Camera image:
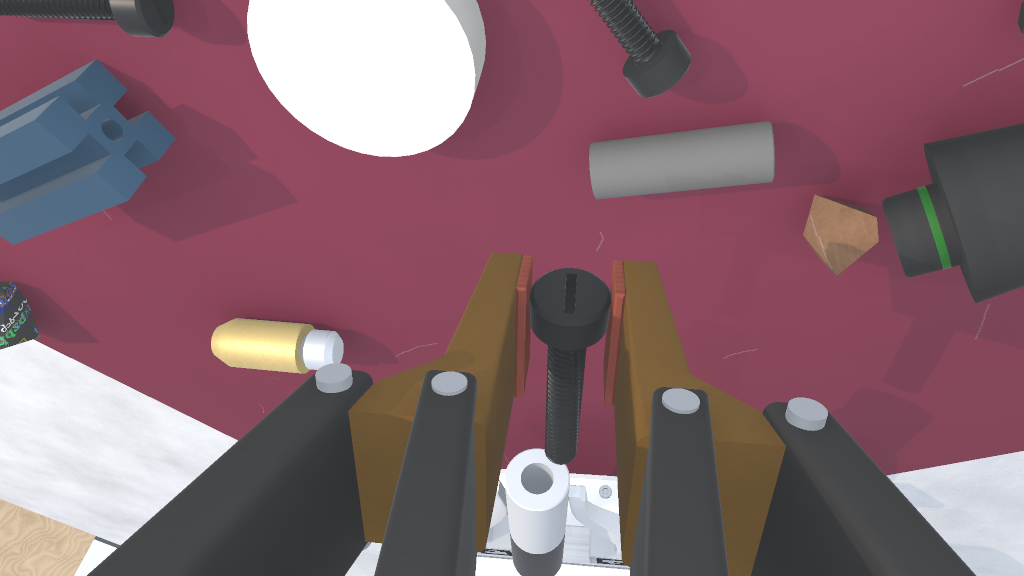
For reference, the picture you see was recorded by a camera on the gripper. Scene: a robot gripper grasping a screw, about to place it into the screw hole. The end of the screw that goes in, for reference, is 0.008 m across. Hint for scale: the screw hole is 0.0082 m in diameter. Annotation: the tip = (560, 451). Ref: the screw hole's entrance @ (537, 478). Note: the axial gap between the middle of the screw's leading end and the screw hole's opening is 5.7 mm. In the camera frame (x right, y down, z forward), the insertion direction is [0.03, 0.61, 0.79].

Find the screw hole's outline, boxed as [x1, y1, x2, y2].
[520, 462, 553, 494]

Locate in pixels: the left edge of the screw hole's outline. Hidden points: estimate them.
(520, 477)

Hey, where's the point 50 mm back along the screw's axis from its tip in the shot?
(569, 313)

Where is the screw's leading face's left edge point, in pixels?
(545, 450)

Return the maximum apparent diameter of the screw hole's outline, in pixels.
33 px

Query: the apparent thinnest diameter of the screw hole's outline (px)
31 px

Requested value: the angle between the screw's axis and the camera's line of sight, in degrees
31°

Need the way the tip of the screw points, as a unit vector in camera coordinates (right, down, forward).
[0.02, 0.69, 0.72]

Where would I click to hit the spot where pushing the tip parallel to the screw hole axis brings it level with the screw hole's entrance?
(560, 461)

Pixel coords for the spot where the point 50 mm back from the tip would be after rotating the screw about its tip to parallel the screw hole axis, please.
(567, 337)

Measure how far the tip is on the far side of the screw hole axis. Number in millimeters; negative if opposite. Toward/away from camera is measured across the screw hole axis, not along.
5

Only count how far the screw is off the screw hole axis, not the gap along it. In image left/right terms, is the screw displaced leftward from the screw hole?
No

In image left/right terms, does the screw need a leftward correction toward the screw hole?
Yes

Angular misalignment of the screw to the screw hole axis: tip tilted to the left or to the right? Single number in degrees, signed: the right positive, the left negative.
0

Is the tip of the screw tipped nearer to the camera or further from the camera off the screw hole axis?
Nearer

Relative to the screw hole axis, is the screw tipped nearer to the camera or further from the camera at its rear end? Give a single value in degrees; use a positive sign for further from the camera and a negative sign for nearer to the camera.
7
